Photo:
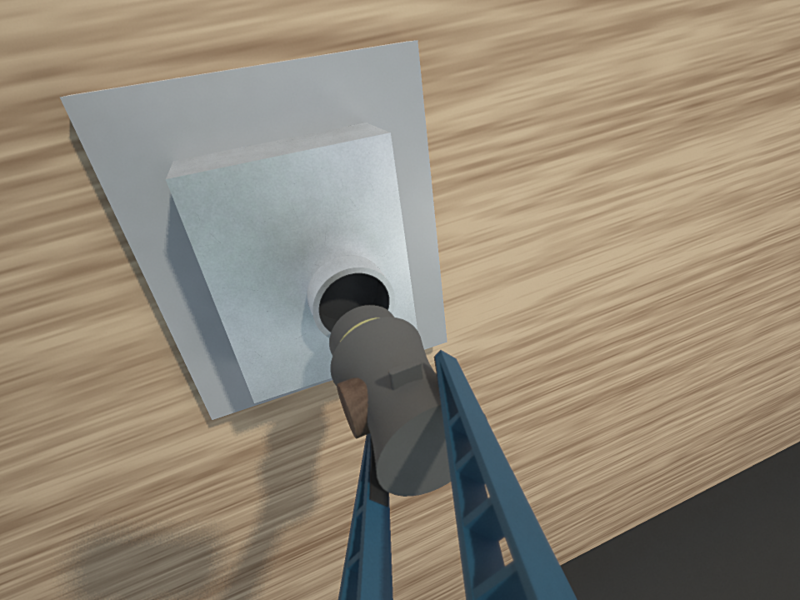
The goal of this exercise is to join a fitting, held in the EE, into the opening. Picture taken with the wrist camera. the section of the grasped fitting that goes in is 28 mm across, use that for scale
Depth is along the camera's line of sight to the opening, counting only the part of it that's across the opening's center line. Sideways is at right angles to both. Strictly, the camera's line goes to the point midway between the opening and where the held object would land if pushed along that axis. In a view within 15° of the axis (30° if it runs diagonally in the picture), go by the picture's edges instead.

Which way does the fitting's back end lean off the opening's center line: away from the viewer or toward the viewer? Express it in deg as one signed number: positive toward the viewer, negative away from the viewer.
-4
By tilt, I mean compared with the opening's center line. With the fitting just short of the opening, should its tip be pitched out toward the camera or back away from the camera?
Back away from the camera
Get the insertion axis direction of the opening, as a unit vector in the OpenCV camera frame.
[-0.34, -0.44, 0.83]
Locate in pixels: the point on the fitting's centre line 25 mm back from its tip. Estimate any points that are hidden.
x=387, y=374
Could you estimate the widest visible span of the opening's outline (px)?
73
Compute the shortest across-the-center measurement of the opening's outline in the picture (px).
62
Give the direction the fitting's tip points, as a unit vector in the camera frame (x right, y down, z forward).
[-0.40, -0.48, 0.78]
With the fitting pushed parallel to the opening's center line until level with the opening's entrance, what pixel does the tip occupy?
x=355, y=321
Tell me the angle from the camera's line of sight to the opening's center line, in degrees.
31
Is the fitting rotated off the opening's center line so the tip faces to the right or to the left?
left
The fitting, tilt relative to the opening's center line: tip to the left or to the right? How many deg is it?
2 degrees left
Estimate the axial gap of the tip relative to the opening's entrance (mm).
11
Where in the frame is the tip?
x=363, y=335
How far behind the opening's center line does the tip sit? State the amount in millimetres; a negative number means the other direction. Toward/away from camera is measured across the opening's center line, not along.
6
